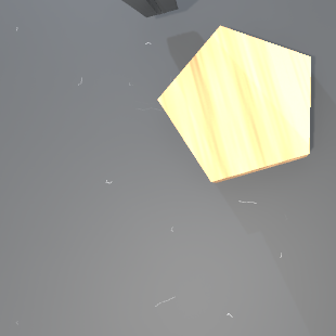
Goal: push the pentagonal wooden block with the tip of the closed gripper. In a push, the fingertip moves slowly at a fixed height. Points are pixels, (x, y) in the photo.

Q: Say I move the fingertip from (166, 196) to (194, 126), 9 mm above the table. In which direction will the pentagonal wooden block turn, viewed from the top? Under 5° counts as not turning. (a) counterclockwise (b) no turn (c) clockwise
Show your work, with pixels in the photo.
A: In the photo, it goes mostly up.
The center of mass is at (243, 105).
The push's line passes left of the center of mass.
Pushing up, left of the center of mass, turns it clockwise.
Answer: c
